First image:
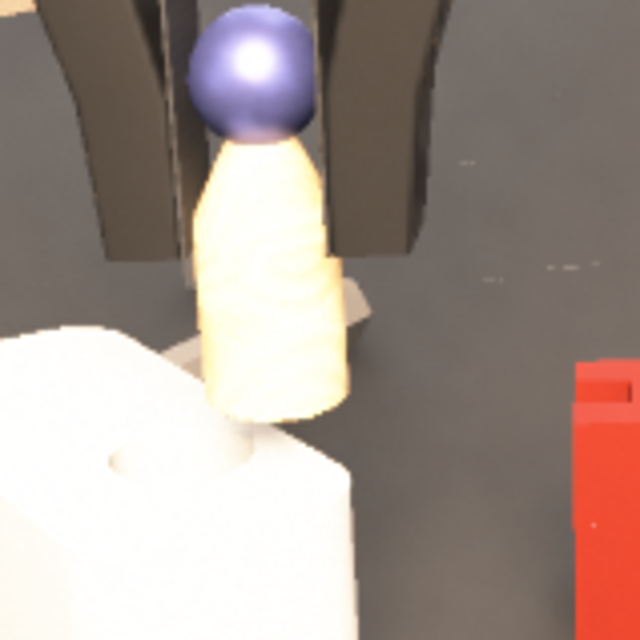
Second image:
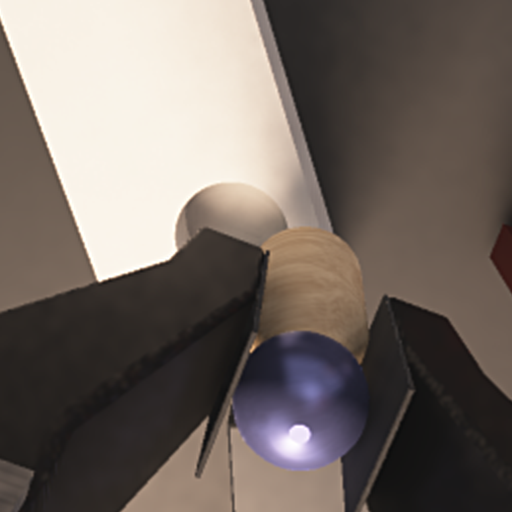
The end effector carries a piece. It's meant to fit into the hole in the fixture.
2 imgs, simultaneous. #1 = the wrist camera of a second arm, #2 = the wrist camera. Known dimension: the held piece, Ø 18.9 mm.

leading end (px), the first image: [277, 395]
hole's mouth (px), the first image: [181, 455]
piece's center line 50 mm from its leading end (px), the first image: [252, 9]
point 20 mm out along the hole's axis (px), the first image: [167, 313]
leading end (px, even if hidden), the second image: [305, 279]
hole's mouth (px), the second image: [231, 237]
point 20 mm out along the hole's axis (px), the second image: [220, 273]
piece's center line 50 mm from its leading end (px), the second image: [299, 433]
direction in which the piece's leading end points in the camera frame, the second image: [0.02, -0.29, 0.96]
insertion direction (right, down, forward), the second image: [0.02, -0.25, 0.97]
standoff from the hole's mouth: 8.5 mm
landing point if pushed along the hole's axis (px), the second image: [305, 264]
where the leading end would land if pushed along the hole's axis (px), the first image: [281, 454]
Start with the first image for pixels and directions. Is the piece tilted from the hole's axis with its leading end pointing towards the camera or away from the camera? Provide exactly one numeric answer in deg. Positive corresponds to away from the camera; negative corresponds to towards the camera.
2
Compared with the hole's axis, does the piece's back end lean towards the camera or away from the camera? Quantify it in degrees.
towards, 2°
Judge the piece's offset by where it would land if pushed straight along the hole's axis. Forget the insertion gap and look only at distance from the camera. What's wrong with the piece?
Too close to the camera.
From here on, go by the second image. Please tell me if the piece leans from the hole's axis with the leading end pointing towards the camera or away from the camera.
towards
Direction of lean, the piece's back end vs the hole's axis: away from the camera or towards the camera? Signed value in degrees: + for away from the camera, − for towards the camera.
2
